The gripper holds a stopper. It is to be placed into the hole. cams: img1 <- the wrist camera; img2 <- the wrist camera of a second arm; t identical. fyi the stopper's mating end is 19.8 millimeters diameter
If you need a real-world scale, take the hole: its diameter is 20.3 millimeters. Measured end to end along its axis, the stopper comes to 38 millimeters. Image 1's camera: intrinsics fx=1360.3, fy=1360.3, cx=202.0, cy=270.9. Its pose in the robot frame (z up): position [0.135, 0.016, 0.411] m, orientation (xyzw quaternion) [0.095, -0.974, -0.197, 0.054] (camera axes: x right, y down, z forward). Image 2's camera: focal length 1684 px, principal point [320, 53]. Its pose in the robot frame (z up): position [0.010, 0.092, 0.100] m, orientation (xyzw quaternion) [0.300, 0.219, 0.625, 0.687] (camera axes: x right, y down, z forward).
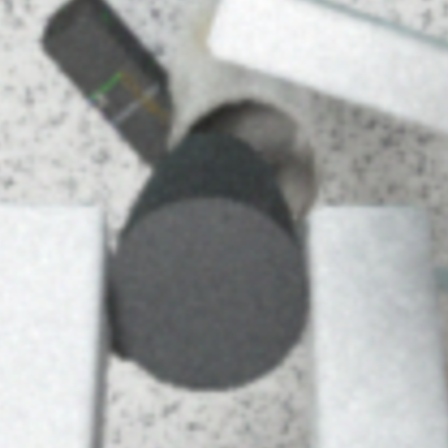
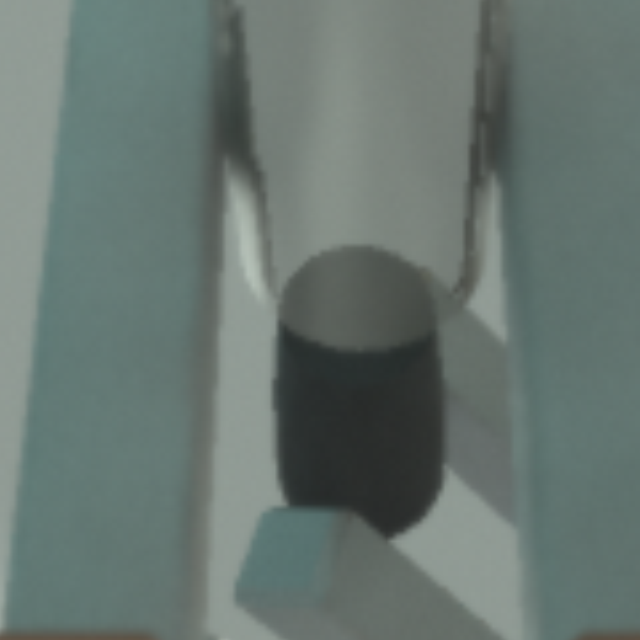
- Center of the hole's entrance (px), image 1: [245, 169]
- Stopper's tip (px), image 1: [212, 196]
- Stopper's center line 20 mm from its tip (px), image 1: [209, 244]
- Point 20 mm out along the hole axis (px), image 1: [246, 207]
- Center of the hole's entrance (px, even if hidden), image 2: [364, 239]
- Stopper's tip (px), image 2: [356, 313]
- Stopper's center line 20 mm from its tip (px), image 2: [359, 397]
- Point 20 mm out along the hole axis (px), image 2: [366, 340]
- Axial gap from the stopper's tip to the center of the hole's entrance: 23.4 mm
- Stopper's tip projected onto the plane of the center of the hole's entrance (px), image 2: [353, 194]
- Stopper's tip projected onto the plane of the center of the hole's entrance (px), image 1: [214, 152]

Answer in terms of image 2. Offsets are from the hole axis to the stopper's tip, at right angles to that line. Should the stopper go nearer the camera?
Yes

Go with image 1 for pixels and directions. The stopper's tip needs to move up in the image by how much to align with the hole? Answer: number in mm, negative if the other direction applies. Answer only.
-2.5

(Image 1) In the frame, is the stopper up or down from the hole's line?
It's up from the line in the frame.

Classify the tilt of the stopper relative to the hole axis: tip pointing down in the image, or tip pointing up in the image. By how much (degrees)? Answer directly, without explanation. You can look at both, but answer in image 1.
0°
